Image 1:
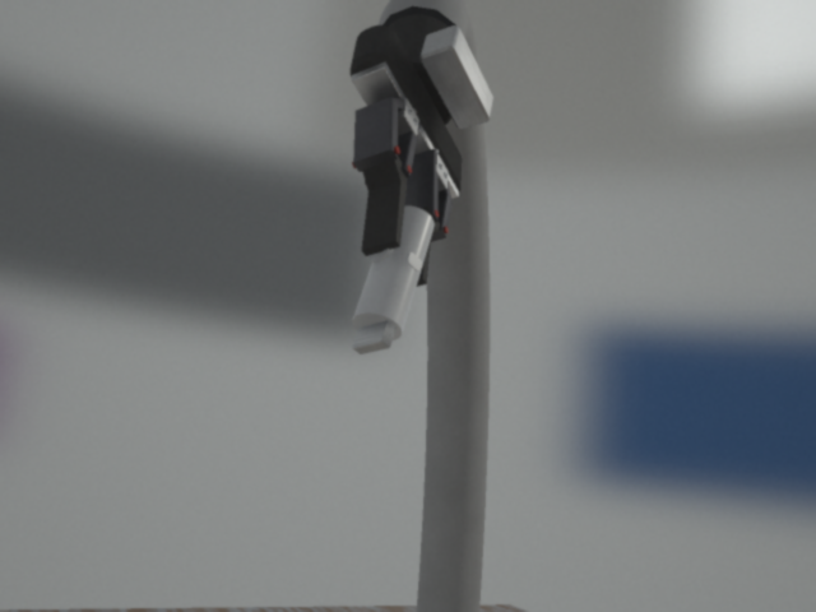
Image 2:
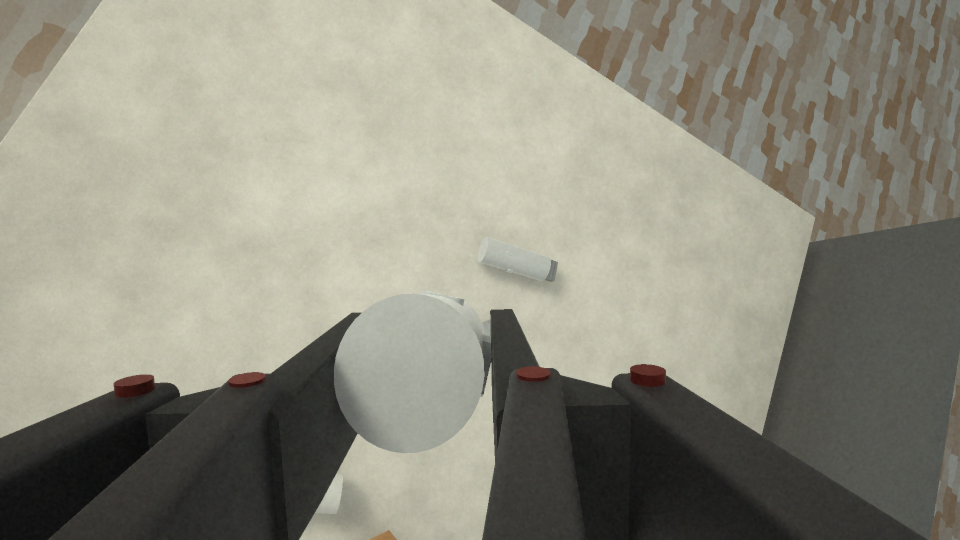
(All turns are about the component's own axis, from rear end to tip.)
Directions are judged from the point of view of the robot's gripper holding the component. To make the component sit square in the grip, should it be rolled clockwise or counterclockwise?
Counterclockwise
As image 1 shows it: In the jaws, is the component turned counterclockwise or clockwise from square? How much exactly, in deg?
Counterclockwise, 14°
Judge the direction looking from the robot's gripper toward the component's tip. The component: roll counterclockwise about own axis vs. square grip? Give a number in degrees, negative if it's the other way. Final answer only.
-14
